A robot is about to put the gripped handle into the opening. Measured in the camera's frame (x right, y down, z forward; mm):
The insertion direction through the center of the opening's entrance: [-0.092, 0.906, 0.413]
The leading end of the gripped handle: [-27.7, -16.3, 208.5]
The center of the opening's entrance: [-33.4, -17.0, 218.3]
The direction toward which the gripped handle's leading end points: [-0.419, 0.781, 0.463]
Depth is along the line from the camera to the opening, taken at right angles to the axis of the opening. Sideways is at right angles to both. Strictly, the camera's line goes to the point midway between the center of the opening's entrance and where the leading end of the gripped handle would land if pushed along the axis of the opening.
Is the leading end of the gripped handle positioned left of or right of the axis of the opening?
Right

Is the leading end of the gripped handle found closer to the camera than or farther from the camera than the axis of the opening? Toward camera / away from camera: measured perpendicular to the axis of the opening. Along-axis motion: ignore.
Closer

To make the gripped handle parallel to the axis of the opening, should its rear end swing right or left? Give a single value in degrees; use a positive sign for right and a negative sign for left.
-19

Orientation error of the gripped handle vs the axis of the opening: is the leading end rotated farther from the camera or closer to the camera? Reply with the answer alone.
Farther
